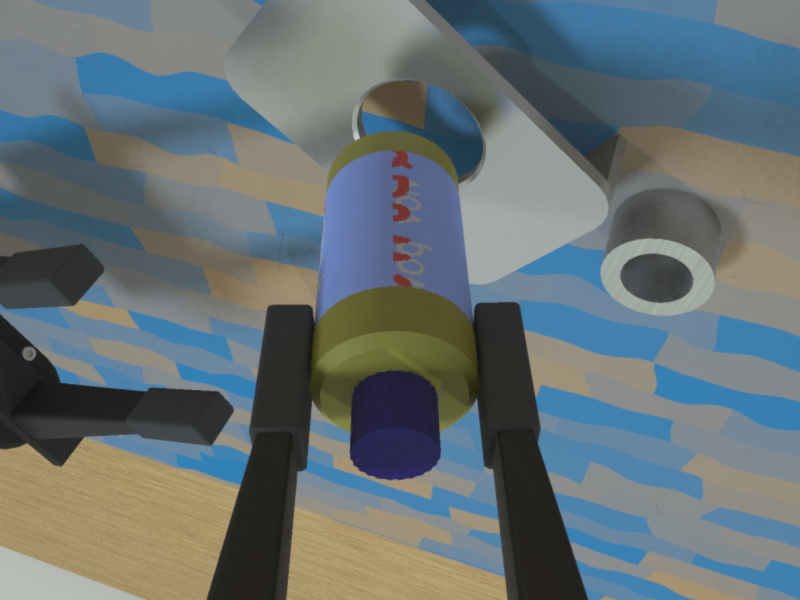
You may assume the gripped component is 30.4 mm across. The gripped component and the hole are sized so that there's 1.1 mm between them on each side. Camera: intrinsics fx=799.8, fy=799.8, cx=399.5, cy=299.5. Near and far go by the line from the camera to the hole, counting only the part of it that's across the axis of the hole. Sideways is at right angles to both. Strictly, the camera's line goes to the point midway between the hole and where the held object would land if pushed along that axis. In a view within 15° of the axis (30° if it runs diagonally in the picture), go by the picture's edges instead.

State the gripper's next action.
Tilt the gripped component's back end 16 degrees left and 13 degrees away from the camera, pivoting on its leading end. Move the gripped component 1 mm right and 1 mm toward the camera. Then guide it straight in.

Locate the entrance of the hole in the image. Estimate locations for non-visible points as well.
[417, 140]

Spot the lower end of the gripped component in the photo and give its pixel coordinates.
[392, 182]

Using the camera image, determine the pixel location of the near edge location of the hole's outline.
[442, 92]

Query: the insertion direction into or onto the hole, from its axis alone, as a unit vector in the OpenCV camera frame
[0.32, -0.73, 0.60]

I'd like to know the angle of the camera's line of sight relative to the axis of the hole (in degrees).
42 degrees

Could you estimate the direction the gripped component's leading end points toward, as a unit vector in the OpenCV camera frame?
[-0.01, -0.70, 0.71]

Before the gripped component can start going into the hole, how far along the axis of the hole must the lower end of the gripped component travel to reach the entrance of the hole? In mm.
16 mm

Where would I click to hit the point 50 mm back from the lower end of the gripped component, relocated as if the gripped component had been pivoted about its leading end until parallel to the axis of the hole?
[308, 345]

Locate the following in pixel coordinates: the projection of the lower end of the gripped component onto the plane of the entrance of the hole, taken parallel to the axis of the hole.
[413, 140]
